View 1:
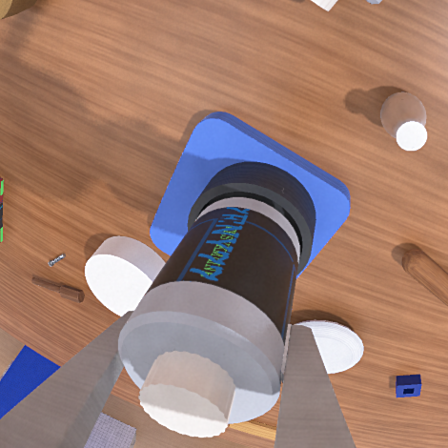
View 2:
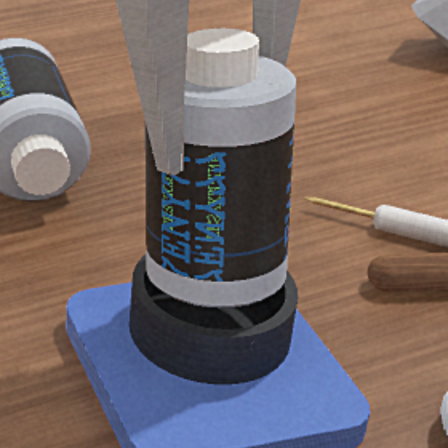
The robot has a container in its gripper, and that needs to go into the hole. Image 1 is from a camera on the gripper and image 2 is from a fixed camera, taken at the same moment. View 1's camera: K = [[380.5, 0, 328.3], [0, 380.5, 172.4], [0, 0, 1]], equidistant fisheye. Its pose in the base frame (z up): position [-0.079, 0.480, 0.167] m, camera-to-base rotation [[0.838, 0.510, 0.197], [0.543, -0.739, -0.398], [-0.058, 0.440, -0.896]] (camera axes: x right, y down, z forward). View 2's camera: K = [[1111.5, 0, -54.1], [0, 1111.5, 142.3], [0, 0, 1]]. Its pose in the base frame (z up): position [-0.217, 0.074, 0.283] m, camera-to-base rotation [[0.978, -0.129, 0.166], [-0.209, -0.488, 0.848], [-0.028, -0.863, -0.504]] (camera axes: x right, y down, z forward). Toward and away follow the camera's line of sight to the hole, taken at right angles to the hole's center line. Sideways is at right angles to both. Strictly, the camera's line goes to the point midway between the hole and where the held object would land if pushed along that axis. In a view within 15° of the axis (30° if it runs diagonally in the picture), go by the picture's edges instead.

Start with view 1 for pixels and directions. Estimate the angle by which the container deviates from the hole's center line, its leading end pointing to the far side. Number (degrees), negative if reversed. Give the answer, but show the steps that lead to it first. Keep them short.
If it were straight, the container would be seen about 40° from end-on
It's seen about 33° from end-on
Its tail end leans 40 - 33 = 7° to the near side, so its leading end points to the far side
So: 7
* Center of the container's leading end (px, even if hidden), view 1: (245, 246)
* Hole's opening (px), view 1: (247, 240)
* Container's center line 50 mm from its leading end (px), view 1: (216, 320)
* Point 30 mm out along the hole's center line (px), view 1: (230, 284)
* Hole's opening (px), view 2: (214, 284)
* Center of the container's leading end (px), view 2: (215, 273)
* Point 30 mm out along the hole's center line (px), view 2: (222, 215)
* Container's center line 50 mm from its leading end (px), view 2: (218, 147)
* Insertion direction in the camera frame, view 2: [0.03, 0.86, 0.50]
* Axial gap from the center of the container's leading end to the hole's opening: 4.7 mm
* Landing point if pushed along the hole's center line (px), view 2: (214, 284)
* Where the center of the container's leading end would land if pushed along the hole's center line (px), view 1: (247, 240)
